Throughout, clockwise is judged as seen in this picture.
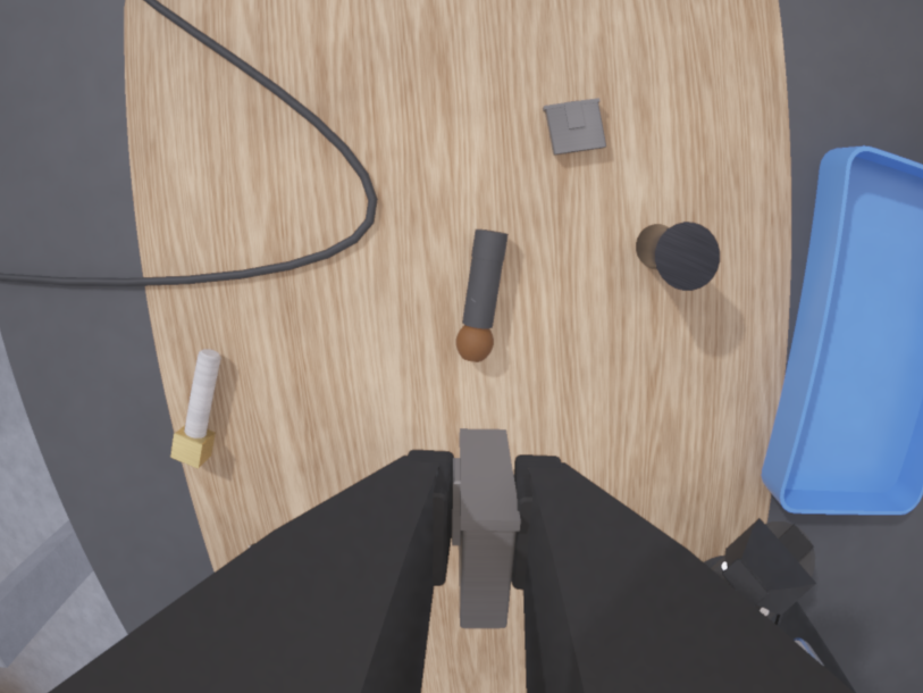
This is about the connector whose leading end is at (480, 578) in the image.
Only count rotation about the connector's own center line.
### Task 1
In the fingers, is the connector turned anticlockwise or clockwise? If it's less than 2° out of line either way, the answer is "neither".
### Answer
anticlockwise

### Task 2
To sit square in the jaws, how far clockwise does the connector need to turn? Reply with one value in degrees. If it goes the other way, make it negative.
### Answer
4
